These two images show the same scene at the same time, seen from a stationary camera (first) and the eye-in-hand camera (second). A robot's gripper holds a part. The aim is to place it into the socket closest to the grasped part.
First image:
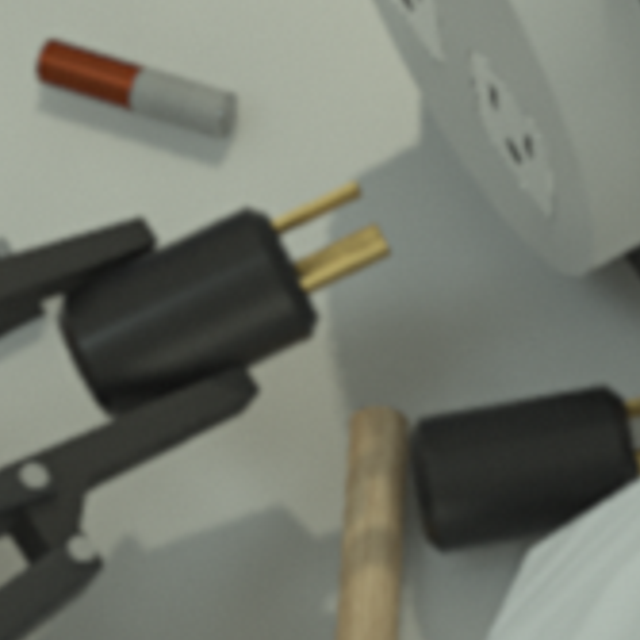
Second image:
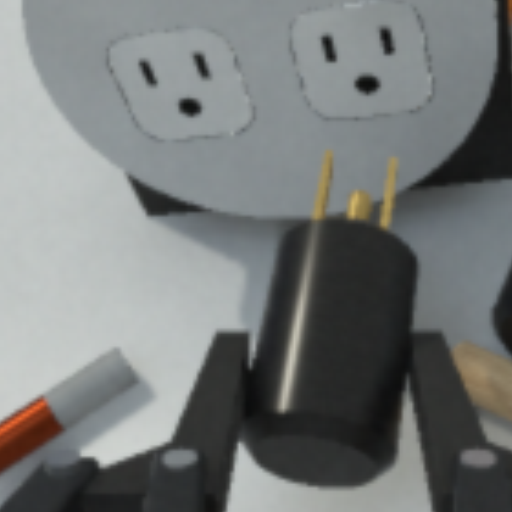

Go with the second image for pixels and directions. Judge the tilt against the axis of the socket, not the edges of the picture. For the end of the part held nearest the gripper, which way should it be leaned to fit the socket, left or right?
right
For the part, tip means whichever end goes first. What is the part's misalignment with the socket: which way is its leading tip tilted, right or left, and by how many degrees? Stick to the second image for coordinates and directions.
Right, 5 degrees
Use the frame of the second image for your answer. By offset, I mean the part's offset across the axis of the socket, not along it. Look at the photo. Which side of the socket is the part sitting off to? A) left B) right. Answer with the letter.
B
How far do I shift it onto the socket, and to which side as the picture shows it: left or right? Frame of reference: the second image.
1.3 mm to the left
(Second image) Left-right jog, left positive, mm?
1.3 mm
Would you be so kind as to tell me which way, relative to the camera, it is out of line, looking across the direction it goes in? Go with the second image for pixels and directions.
Away from the camera
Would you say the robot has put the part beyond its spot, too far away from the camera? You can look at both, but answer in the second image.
Yes
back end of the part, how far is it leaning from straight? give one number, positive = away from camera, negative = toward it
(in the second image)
+8°
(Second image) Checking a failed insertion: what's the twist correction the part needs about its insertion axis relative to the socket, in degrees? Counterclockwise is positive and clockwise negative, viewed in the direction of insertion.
12°
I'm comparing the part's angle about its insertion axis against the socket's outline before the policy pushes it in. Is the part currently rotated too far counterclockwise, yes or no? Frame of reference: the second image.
No.
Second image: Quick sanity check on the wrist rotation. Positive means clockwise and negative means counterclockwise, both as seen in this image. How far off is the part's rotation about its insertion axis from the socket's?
12°
